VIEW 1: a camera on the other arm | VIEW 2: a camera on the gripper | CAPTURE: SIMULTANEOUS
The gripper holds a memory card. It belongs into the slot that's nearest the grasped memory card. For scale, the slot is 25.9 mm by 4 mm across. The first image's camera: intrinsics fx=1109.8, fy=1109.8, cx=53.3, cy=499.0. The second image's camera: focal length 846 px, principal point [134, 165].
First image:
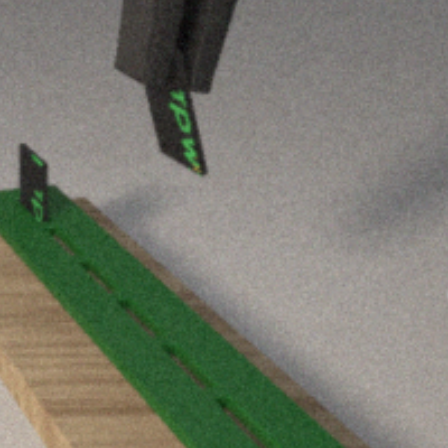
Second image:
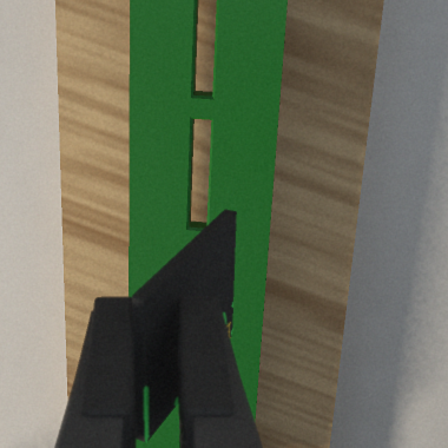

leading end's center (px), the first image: [183, 162]
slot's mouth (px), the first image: [140, 316]
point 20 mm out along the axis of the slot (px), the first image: [144, 247]
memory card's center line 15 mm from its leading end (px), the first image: [170, 108]
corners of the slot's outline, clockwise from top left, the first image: [116, 299], [129, 297], [166, 334], [152, 336]
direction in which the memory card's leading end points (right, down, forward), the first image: [0.29, 0.74, 0.61]
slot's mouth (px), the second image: [199, 176]
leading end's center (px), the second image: [229, 273]
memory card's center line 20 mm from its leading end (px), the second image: [177, 330]
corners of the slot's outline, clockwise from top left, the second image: [192, 119], [211, 120], [206, 229], [188, 228]
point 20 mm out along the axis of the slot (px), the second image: [187, 216]
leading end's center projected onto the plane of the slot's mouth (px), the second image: [246, 176]
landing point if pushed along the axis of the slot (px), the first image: [172, 310]

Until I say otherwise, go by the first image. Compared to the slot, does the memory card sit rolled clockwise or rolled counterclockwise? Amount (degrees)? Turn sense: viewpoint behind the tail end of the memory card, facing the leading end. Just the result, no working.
counterclockwise, 1°

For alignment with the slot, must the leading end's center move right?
no

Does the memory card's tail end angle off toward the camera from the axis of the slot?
yes

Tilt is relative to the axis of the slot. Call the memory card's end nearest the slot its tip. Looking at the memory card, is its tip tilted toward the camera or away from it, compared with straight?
away

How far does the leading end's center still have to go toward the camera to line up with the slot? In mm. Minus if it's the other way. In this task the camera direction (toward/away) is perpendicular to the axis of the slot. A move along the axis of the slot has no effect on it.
+5.1

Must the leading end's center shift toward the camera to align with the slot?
yes
